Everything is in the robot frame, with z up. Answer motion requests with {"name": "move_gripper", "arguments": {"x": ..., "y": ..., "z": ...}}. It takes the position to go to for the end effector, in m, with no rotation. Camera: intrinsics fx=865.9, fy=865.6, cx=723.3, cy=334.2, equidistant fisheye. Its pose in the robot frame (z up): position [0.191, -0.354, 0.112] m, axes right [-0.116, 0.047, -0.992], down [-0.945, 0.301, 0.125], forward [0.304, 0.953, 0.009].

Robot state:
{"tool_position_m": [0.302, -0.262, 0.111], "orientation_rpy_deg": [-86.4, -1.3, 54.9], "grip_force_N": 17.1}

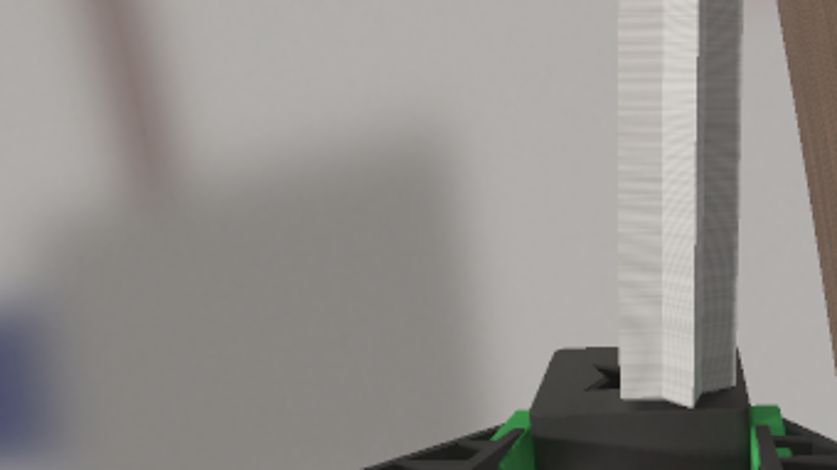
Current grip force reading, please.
17.1 N
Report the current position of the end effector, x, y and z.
[0.302, -0.262, 0.111]
